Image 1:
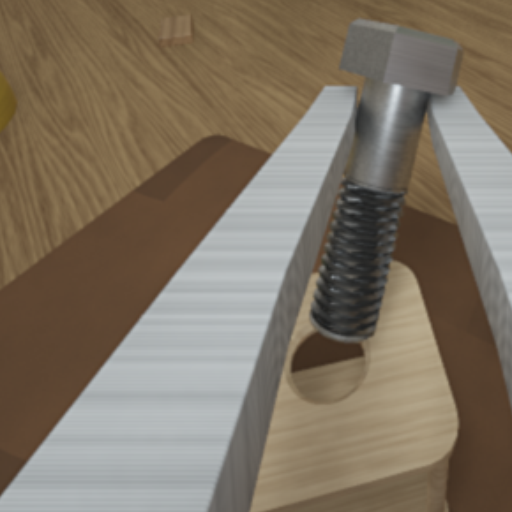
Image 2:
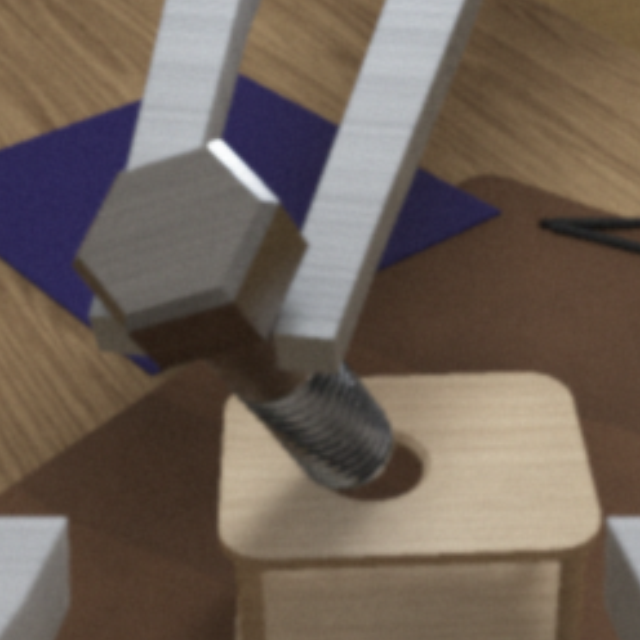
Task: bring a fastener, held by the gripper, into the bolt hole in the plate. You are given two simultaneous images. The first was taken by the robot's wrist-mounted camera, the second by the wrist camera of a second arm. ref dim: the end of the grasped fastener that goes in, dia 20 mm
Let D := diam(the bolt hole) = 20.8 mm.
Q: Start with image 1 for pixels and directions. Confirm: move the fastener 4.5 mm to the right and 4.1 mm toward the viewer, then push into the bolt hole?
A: Not yet. That move goes the wrong way. Tilt the fastener's top 17.9° to the left and 26.5° toward the viewer, pivoting on its tip. Move the fastener 4.5 mm to the left and 4.1 mm toward the viewer. Then guide it straight in.
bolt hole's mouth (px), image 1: [327, 357]
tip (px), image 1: [341, 323]
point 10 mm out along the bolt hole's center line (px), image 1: [325, 334]
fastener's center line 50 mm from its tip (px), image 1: [383, 147]
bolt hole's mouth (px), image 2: [372, 463]
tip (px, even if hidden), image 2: [348, 447]
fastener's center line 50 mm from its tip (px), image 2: [252, 329]
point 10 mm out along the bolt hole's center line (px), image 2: [371, 424]
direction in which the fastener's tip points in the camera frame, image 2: [0.34, 0.49, 0.80]
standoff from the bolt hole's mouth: 7.4 mm
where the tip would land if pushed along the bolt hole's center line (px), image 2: [349, 476]
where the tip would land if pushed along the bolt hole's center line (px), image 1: [342, 340]

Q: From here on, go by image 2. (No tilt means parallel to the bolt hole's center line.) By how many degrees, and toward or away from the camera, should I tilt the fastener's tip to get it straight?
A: 26.0 degrees, toward the camera.

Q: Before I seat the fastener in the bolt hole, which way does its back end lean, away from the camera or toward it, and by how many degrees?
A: Toward the camera, by 26.0 degrees.
